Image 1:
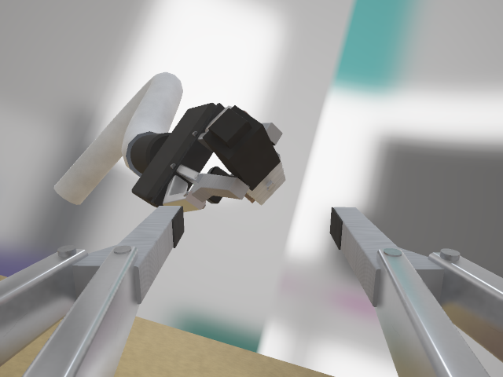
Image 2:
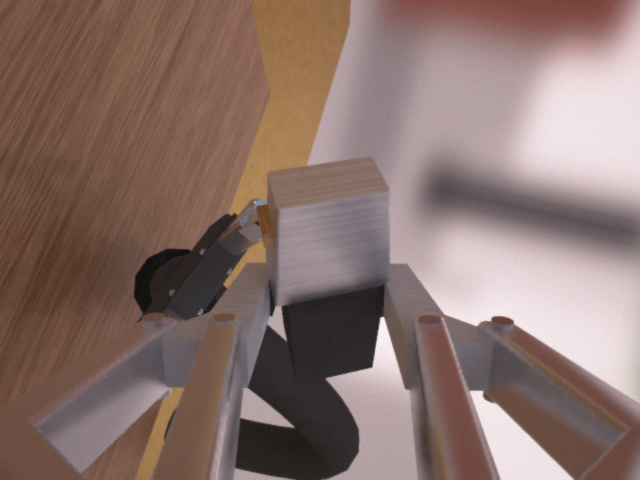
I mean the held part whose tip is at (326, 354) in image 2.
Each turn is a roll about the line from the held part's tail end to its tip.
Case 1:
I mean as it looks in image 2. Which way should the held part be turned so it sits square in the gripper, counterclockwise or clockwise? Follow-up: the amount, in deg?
14 deg clockwise
